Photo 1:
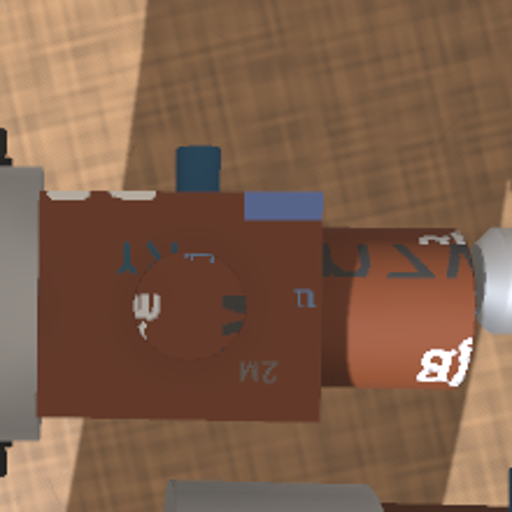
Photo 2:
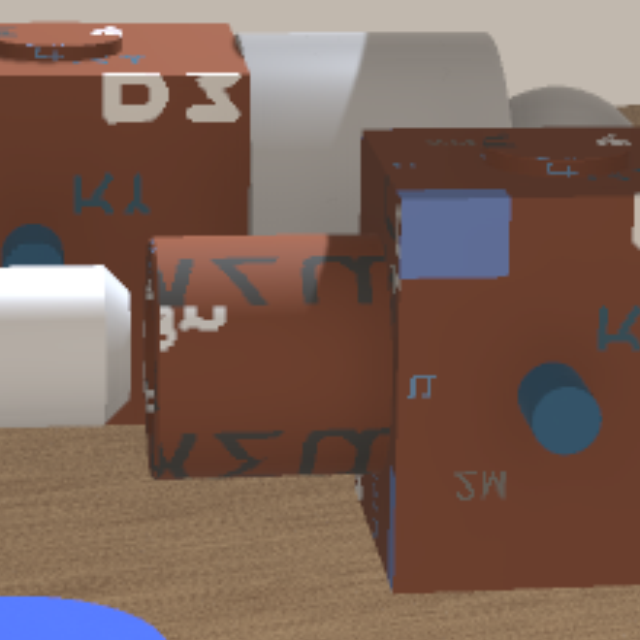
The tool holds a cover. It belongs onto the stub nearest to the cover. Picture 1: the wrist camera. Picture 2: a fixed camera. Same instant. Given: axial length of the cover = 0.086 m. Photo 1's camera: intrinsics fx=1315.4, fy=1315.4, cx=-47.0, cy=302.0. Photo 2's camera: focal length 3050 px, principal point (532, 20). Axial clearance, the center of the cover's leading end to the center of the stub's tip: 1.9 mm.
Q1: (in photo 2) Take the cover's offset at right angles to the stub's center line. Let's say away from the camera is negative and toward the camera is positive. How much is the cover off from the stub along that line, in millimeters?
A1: -3.9 mm

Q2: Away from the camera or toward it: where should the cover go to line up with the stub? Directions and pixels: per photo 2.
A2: Toward it
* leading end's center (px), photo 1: (452, 308)
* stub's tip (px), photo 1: (474, 280)
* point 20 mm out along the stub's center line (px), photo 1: (302, 278)
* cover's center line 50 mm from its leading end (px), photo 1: (37, 303)
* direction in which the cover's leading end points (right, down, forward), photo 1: [1.00, 0.01, -0.09]
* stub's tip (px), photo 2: (128, 344)
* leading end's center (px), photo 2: (149, 357)
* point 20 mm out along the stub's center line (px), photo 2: (379, 338)
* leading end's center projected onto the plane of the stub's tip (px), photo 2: (126, 358)
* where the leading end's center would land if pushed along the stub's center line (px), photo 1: (468, 309)

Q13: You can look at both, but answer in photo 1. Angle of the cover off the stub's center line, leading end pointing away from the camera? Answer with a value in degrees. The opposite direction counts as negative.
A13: 0
